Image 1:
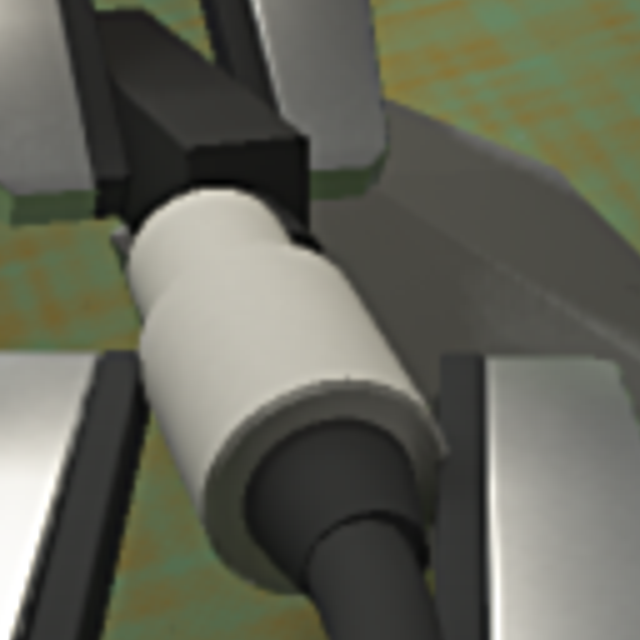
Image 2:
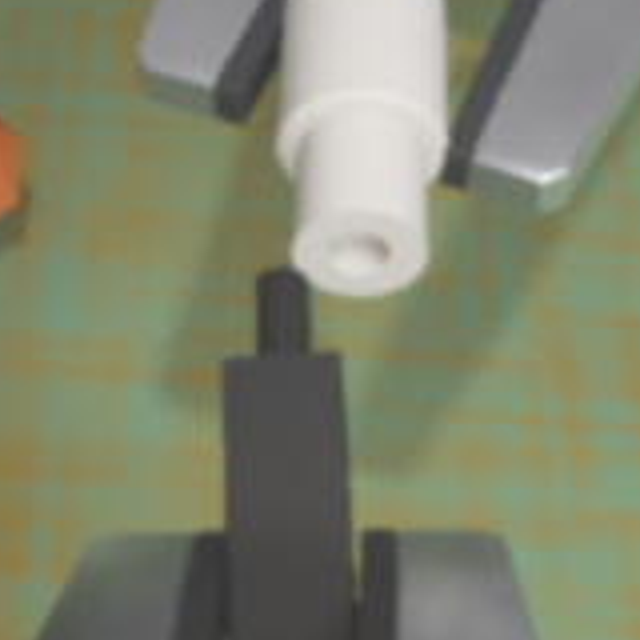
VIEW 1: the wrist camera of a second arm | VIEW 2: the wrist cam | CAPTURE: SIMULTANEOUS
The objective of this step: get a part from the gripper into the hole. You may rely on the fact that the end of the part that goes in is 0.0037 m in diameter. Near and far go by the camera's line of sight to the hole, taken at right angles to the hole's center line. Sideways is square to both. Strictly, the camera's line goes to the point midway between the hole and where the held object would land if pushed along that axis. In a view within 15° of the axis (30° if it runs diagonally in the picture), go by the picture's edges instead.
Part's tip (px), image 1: (293, 261)
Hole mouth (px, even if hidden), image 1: (208, 264)
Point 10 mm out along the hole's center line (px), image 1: (168, 187)
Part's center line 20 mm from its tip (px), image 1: (193, 166)
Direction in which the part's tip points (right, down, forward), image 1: [0.39, 0.32, -0.87]
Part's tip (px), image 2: (282, 279)
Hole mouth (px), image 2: (359, 254)
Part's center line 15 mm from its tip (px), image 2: (289, 481)
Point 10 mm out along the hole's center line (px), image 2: (357, 373)
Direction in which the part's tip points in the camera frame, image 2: [-0.06, -0.92, 0.38]
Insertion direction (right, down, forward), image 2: [-0.01, -0.85, 0.52]
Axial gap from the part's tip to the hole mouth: 1.3 mm
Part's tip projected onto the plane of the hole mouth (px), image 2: (282, 265)
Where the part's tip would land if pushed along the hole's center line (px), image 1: (299, 272)
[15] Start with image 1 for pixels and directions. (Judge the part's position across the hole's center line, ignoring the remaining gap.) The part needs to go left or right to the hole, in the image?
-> Left
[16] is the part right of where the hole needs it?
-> yes
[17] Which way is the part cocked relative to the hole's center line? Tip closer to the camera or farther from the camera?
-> Closer
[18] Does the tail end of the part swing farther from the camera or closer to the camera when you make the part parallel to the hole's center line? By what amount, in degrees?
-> 6.2 degrees closer
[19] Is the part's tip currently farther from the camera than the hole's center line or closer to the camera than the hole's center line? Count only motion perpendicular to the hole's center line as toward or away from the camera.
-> Farther
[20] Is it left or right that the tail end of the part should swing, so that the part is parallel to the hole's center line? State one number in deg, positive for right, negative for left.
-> 6.9
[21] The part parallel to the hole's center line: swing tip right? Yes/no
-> No
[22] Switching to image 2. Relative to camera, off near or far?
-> Far
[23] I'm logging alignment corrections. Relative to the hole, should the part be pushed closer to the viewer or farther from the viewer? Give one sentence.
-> It should be pushed closer to the viewer.
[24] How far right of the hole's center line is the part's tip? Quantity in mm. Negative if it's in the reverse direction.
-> -5.2
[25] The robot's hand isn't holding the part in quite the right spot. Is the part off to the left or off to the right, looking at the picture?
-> It's off to the left.
